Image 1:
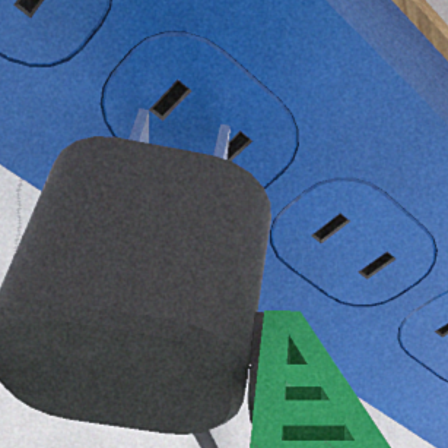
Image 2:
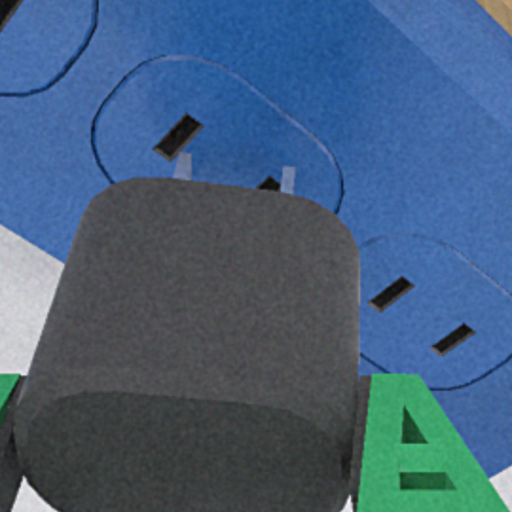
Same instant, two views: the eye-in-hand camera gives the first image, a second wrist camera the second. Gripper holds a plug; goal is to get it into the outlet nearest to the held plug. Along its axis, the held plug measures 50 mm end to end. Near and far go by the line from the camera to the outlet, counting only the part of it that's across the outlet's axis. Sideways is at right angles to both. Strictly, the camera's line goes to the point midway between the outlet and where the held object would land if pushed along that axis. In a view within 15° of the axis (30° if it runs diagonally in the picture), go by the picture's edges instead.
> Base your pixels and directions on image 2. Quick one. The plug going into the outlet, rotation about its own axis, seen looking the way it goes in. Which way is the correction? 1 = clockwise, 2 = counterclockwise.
1
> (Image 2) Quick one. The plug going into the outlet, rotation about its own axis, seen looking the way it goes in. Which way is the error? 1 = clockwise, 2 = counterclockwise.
2
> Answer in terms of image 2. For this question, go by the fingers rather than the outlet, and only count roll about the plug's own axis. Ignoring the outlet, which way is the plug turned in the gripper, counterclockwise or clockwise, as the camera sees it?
It's turned clockwise in the gripper.
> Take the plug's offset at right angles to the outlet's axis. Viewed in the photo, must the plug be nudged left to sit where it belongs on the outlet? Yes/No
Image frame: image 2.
Yes
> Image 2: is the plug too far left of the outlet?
no
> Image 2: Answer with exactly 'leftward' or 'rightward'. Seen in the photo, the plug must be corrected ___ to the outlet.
leftward
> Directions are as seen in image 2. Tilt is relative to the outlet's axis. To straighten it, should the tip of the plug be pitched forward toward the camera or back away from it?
The tip should be pitched forward toward the camera.
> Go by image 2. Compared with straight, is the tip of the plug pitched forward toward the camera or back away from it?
The tip is pitched back away from the camera.
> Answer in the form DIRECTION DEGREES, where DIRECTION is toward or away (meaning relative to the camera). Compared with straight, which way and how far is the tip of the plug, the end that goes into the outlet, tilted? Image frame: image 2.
away 4
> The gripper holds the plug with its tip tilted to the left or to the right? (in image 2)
The tip is tilted to the left.
